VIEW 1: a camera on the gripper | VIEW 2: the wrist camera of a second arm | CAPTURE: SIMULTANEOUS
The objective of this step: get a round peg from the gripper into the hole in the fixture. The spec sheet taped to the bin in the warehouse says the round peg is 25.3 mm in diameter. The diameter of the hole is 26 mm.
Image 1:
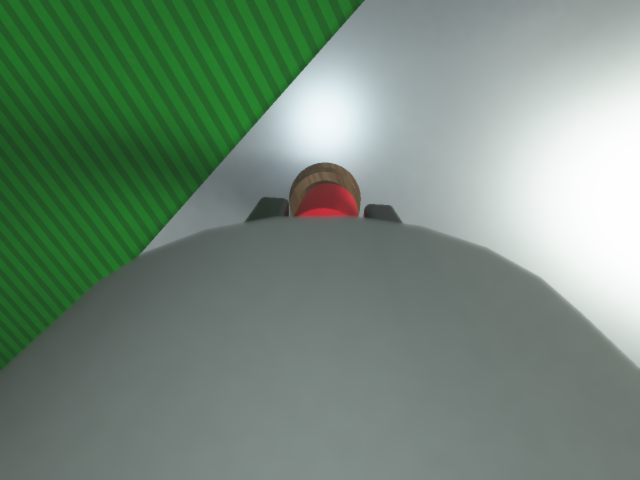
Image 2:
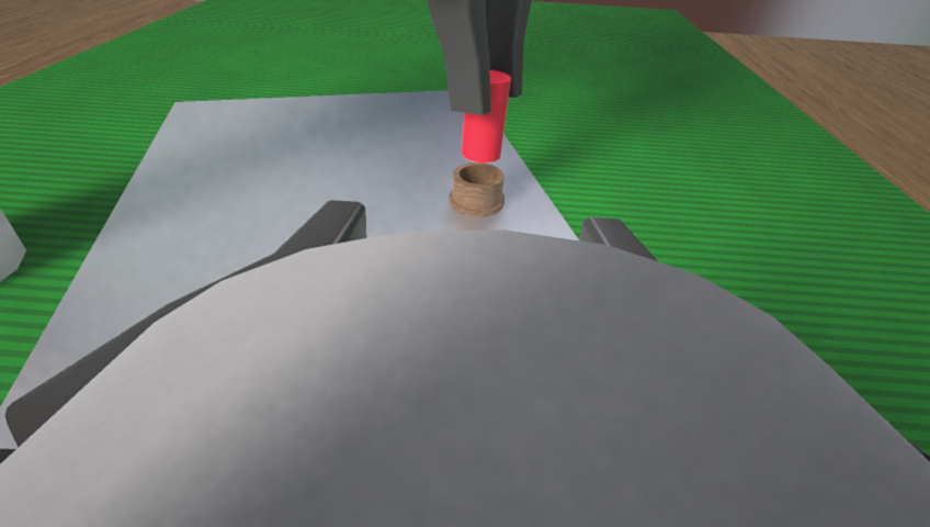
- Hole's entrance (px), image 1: (324,207)
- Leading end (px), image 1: (328,212)
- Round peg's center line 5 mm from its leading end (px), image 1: (327,214)
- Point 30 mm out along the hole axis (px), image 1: (324,224)
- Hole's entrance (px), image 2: (478,174)
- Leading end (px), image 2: (481,153)
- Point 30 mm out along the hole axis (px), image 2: (481,131)
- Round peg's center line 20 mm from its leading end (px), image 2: (484,123)
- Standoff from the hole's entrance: 15.8 mm
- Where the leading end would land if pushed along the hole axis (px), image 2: (479,176)
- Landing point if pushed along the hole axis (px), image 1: (327,204)
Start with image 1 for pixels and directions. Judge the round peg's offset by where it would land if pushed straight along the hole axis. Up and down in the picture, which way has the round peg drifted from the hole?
Up
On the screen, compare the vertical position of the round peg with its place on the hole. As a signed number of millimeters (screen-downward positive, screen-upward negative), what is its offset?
-1.6 mm
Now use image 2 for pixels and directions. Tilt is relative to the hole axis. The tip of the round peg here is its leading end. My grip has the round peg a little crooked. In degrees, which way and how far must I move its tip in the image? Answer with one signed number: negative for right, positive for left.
-2°
